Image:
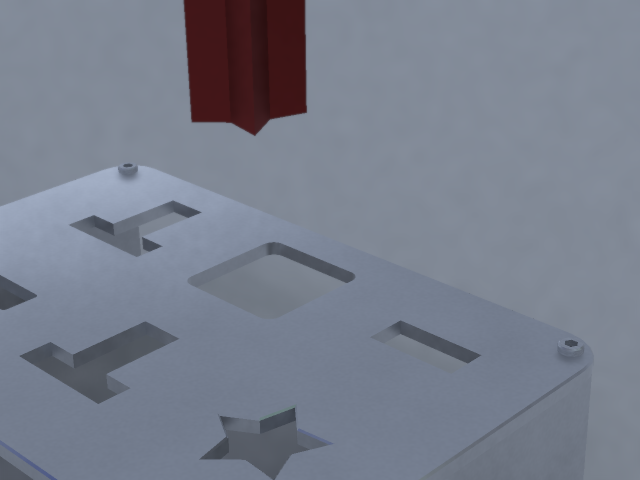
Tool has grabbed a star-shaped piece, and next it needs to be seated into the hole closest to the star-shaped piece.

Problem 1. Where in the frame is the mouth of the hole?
(264, 439)
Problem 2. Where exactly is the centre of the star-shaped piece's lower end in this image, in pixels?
(247, 109)
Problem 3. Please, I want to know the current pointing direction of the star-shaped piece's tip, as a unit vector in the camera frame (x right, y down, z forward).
[0.01, 0.86, 0.51]
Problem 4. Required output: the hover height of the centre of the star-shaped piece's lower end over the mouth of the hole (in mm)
56.4 mm
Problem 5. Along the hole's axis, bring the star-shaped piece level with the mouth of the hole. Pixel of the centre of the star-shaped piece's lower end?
(262, 441)
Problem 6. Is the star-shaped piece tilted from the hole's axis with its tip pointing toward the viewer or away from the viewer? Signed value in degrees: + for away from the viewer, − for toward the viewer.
6
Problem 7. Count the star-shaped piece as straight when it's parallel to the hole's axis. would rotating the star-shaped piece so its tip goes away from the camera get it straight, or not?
no
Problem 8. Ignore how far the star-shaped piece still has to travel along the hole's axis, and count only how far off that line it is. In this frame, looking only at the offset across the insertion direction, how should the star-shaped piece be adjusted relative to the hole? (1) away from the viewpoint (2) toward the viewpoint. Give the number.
1
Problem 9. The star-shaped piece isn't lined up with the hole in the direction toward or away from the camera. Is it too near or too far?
Too near
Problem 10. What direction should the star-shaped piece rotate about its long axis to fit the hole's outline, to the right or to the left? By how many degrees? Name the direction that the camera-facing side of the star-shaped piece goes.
0°
